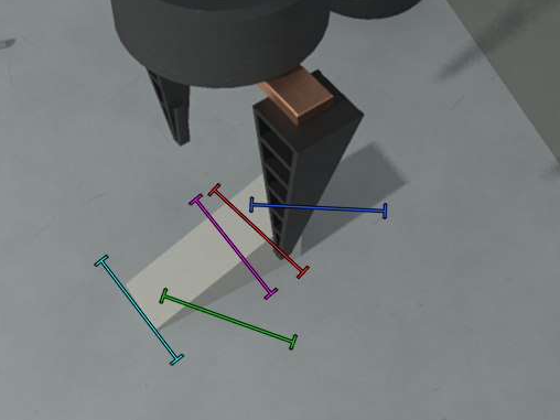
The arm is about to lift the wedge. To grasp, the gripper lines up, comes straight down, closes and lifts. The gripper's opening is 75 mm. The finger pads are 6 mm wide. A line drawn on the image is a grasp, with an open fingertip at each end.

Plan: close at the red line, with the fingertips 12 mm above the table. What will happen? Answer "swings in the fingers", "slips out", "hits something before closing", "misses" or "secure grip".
secure grip
